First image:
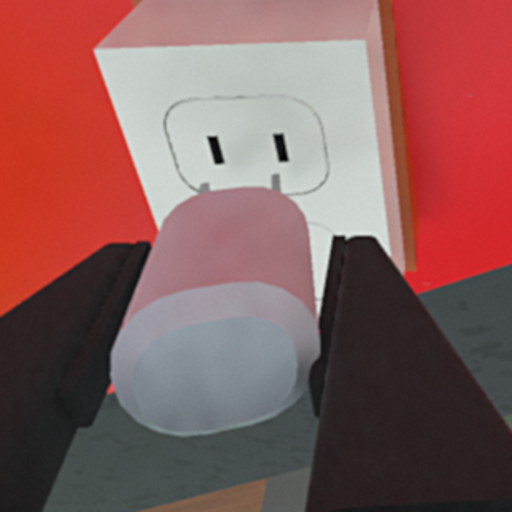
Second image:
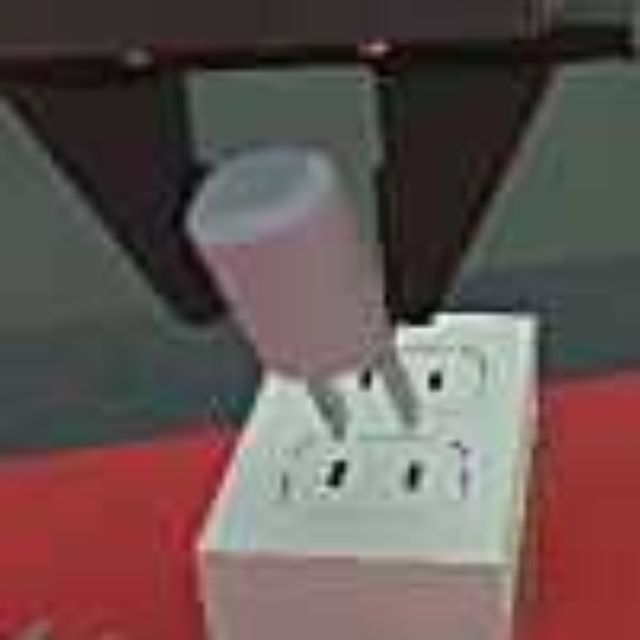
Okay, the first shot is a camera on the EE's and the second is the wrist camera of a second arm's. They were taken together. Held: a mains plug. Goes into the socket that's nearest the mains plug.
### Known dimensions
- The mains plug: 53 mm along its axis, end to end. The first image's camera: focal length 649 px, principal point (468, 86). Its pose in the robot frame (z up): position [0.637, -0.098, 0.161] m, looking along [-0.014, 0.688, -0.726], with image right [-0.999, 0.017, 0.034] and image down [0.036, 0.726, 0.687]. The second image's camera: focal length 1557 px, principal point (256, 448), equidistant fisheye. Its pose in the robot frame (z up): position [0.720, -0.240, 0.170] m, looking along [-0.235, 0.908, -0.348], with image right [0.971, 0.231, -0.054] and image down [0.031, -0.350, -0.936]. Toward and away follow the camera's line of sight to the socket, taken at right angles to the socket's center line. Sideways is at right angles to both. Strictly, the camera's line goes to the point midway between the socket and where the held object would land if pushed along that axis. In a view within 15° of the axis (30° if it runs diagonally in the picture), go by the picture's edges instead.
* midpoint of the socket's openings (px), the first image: (248, 149)
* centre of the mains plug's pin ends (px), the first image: (242, 192)
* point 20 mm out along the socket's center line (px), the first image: (217, 219)
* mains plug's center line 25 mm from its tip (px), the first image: (234, 255)
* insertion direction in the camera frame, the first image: [-0.03, -0.51, 0.86]
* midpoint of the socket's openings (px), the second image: (375, 474)
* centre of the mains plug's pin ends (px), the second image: (378, 422)
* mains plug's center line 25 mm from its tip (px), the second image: (323, 318)
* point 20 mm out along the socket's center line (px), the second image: (367, 370)
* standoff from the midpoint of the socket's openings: 7 mm
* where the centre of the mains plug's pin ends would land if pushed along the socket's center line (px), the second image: (381, 458)
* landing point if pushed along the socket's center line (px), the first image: (252, 169)
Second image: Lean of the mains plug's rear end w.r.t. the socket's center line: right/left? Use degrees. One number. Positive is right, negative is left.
-17
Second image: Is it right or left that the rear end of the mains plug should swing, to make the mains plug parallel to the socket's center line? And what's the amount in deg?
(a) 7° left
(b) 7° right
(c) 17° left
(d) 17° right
d
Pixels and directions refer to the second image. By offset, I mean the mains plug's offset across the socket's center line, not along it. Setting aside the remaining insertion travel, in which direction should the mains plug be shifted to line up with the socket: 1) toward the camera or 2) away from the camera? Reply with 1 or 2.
1
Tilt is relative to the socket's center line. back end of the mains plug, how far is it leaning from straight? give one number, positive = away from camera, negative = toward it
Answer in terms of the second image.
-13°
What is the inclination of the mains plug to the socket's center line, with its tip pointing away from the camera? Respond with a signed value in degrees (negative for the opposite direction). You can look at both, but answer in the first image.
21
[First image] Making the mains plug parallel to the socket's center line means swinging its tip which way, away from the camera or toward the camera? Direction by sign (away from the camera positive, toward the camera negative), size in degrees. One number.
-21
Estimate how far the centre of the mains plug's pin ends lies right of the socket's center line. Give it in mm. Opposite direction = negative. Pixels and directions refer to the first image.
2
